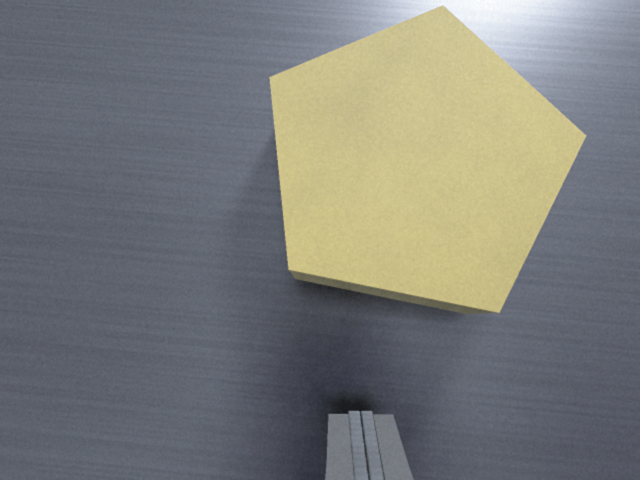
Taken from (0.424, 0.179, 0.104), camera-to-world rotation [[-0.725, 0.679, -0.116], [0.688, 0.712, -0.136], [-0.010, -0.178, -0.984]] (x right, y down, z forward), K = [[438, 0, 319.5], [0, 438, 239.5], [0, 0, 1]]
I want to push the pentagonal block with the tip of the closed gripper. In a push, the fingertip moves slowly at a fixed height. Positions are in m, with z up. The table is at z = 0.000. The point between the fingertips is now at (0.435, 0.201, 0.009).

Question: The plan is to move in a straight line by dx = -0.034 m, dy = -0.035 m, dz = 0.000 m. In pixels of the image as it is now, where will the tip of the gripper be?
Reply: (360, 206)

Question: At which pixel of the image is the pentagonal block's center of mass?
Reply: (407, 170)

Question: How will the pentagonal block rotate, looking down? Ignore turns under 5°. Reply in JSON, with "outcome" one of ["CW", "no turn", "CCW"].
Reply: {"outcome": "CW"}
